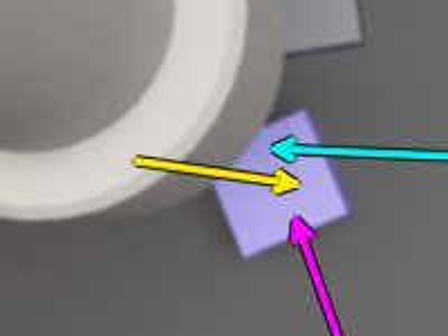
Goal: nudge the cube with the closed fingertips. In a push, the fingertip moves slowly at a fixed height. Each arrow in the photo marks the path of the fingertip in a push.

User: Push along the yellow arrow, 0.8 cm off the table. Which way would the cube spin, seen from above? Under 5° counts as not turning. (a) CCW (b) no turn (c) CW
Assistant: c
